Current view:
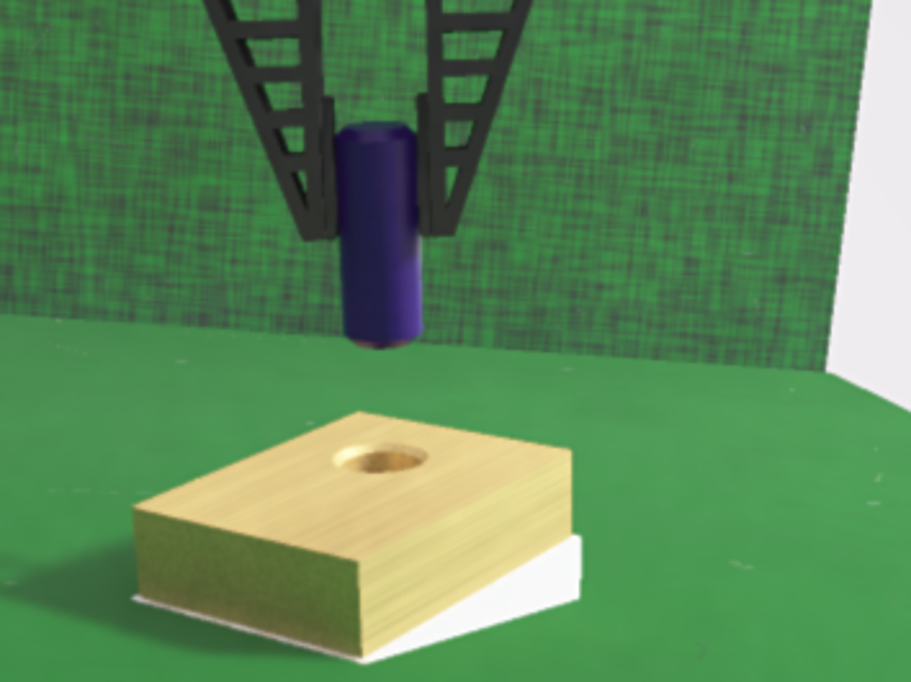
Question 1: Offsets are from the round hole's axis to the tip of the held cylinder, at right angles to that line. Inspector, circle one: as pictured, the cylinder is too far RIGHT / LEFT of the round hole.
Right
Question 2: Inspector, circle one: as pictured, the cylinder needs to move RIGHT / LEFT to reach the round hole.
Left
